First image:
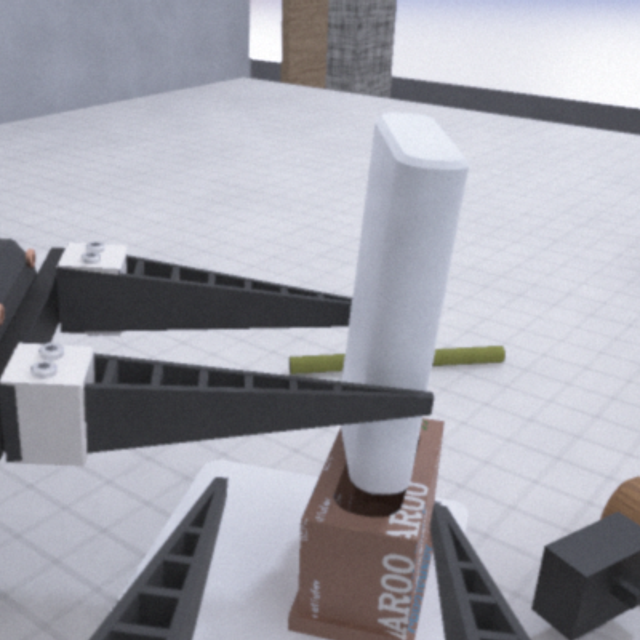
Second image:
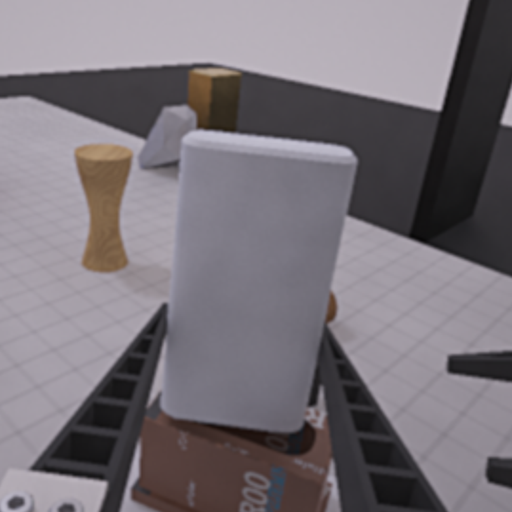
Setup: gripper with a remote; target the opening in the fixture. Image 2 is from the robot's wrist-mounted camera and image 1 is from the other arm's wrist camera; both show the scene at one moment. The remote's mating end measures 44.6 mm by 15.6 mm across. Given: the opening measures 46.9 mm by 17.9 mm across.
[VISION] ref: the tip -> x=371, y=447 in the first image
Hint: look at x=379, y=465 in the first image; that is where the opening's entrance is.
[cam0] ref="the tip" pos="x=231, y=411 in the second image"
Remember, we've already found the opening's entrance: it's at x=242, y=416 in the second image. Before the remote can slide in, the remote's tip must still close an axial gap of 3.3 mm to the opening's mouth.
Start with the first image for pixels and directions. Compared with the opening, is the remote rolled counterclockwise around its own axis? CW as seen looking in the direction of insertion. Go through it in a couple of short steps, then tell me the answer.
Across its tip, its midline runs from x=348, y=446 to x=393, y=448
Matched to the opening, that would run from x=348, y=442 to x=393, y=452
So it's rolled about 18° counterclockwise
Answer: yes
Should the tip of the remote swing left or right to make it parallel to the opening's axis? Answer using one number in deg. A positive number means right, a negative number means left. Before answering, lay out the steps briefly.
Tip at x=371, y=447
50 mm back along its center line: x=397, y=280
If it were straight, that would be at x=384, y=277
The difference has a component of 12.9 px right
At about 4.09 px/mm, that's 12.9 / 4.09 = 3.2 mm
Its top leans asin(3.2 / 50) = 4° that way, so its tip points left
Answer: 4
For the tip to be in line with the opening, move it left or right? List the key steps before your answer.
Tip at x=371, y=447, opening at x=379, y=465
Gap along the axis ≈ 3.3 mm
Pushed straight in, it lands at x=370, y=457
Its miss has a component of 9.4 px left
Scale that way ≈ 3.66 px/mm
Offset = 9.4 / 3.66 = 2.6 mm
Answer: right
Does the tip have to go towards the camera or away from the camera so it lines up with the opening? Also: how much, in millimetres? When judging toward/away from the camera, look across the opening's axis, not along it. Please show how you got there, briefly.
The first image: tip at x=371, y=447, opening at x=379, y=465
The second image: tip at x=231, y=411, opening at x=242, y=416
Let g be the gap along the axis, d the offset away from the first image's camera, and s the offset to the right in the first image
s ≈ -2.6 mm
In the first image it looks 4.6 mm out along the axis: 0.83 g + 0.56 d = 4.6
In the second image it looks -3.7 mm across the axis (right is positive): -0.99 d + 0.11 s = -3.7
Solving: g = 3.2 mm, d = 3.4 mm
Answer: towards, 3.4 mm
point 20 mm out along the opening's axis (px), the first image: x=384, y=402
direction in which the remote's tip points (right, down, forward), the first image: [-0.07, 0.86, 0.50]
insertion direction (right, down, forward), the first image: [-0.01, 0.87, 0.48]
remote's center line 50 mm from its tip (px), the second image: x=251, y=268
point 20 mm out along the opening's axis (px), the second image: x=249, y=366
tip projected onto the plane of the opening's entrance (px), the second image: x=230, y=419
